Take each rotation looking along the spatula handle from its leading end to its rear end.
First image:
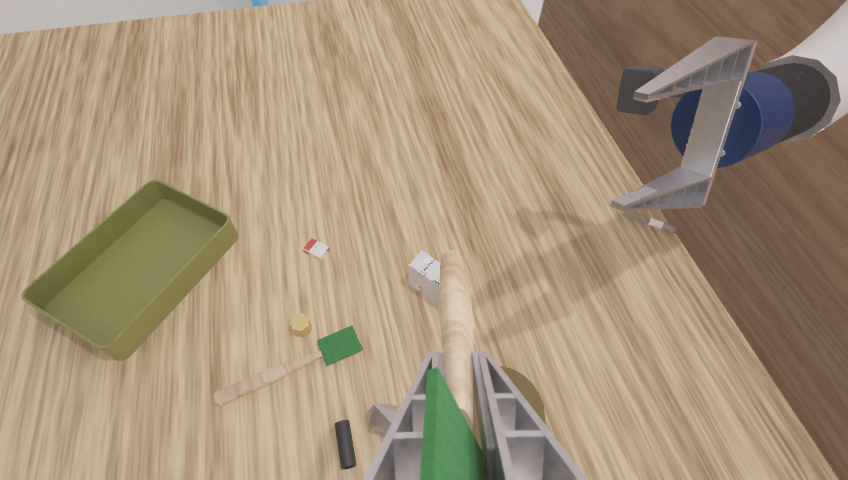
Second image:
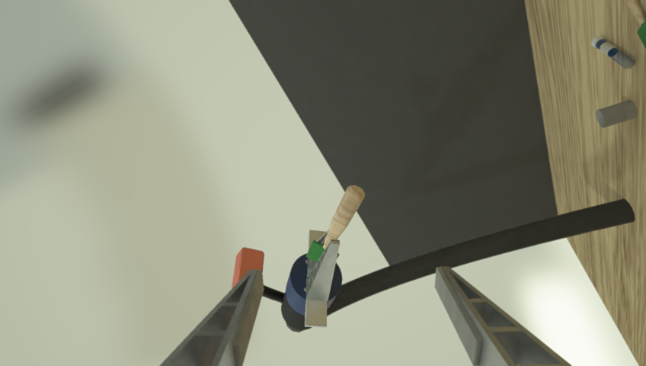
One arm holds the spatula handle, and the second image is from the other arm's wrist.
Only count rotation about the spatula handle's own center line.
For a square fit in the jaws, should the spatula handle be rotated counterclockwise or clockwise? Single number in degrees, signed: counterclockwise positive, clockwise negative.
24.3
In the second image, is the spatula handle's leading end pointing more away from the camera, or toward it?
Toward
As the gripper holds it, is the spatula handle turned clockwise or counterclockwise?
Clockwise
